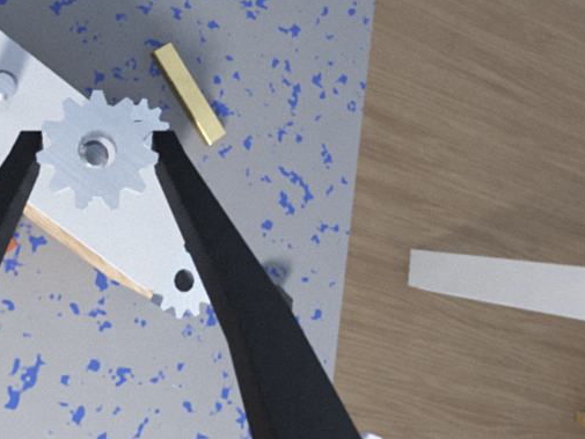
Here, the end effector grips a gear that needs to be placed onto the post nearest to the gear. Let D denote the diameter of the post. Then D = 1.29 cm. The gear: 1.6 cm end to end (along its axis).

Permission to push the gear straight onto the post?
No. Swing the gear's rear end 6° down in the image and 15° away from the camera, pivoting on its leading end. Move the gear 2.8 mm away from the camera. Then push it straight on.

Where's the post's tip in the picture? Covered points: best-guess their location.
[95, 155]

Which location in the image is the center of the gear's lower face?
[97, 154]

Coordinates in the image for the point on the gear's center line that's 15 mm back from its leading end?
[97, 149]

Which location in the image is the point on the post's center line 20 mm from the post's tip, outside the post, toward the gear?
[109, 149]

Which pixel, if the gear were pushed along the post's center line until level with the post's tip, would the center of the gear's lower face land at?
[89, 157]

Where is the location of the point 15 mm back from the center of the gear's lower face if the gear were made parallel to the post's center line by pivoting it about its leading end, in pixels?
[108, 150]
